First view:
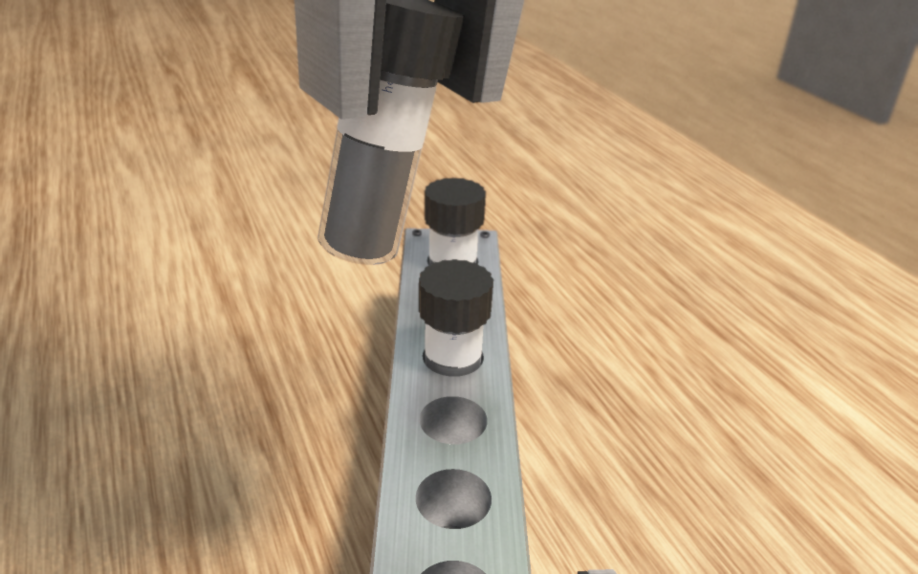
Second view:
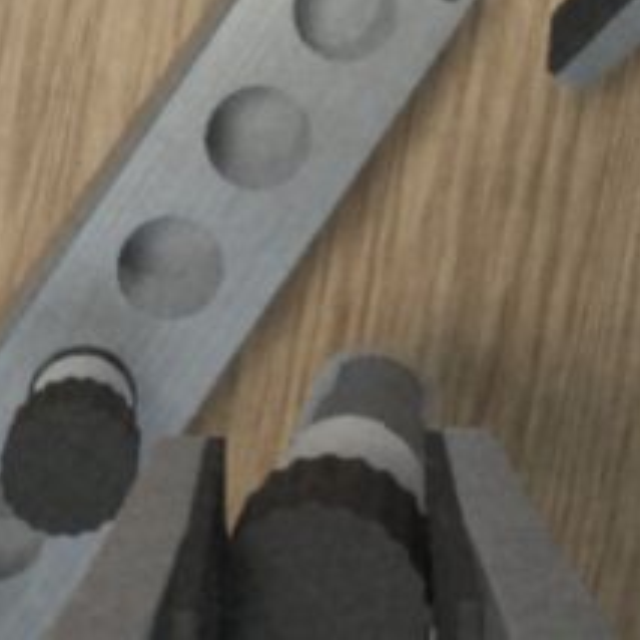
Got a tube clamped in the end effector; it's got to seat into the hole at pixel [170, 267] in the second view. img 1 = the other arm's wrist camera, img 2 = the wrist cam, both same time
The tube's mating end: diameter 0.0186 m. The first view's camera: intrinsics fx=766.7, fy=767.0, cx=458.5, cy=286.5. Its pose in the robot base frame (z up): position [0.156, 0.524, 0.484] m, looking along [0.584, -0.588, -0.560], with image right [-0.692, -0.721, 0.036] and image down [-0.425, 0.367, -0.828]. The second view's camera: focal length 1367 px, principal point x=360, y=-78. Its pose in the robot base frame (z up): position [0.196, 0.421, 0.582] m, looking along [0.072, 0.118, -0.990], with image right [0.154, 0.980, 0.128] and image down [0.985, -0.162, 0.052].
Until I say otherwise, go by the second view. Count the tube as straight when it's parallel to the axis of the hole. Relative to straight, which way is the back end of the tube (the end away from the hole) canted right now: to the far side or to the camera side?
Camera side
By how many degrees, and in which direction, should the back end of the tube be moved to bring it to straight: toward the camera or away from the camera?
2.8°, away from the camera
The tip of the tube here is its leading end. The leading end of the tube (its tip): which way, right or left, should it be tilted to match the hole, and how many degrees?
Left, 13.9°
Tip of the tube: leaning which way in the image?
Right
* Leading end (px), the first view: x=357, y=247
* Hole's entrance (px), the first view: x=453, y=419
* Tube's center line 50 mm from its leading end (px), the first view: x=403, y=25
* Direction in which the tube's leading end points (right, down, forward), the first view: [-0.24, 0.87, 0.43]
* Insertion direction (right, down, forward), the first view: [-0.04, 0.83, 0.56]
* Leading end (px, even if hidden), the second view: x=375, y=404
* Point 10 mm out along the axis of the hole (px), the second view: x=170, y=284
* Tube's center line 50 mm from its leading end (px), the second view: x=325, y=588
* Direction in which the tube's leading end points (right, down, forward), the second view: [0.12, -0.04, 0.99]
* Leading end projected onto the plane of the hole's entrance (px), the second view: x=325, y=260
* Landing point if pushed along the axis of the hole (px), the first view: x=366, y=460
